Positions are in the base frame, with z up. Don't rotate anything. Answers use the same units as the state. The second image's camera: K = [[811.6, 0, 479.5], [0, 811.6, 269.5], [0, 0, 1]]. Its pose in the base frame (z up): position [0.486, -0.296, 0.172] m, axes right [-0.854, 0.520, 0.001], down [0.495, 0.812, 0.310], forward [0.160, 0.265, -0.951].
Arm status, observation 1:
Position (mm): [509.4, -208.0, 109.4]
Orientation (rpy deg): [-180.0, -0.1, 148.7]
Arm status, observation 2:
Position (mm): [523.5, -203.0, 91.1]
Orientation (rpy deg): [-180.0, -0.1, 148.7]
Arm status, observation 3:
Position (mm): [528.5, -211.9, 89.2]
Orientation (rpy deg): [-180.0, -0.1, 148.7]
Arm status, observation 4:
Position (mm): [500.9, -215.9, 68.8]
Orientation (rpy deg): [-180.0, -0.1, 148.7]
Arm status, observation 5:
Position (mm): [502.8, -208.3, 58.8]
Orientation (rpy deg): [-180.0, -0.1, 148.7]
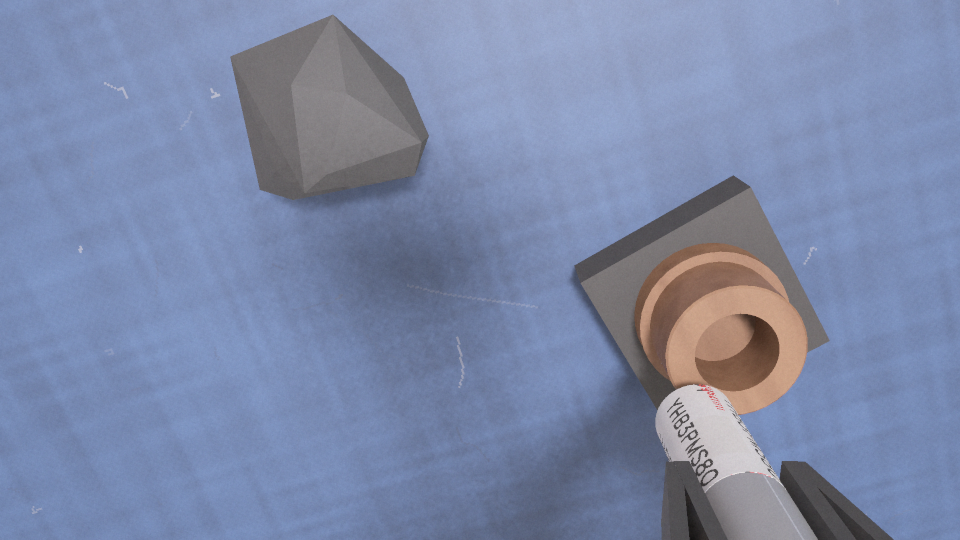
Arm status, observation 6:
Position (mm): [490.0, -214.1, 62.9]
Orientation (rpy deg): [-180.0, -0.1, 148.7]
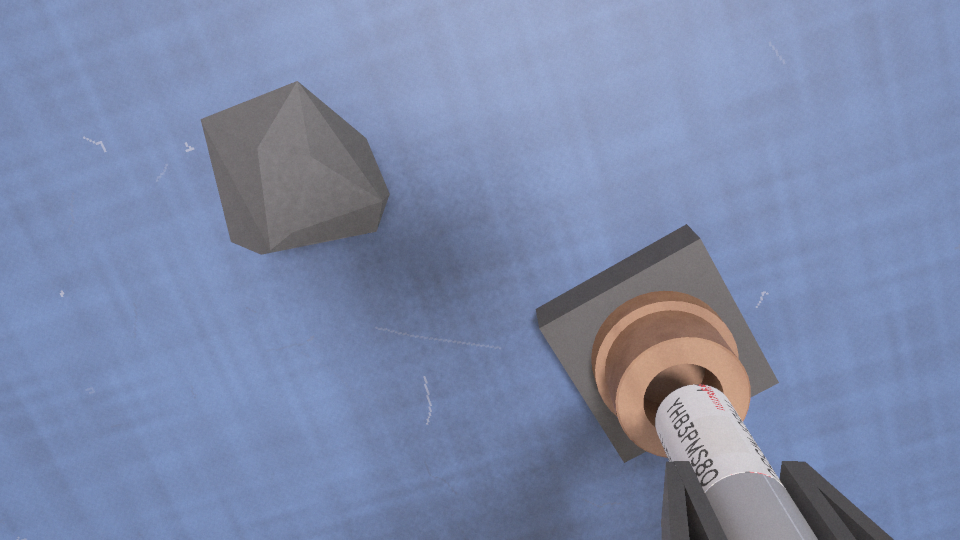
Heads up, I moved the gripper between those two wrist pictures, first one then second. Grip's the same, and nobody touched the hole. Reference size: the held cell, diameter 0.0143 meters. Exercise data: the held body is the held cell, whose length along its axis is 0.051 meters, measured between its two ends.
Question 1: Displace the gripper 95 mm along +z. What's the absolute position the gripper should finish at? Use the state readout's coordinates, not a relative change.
[490.0, -214.1, 157.9]
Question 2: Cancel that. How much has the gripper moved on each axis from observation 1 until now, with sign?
[-19.4, -6.1, -46.5]
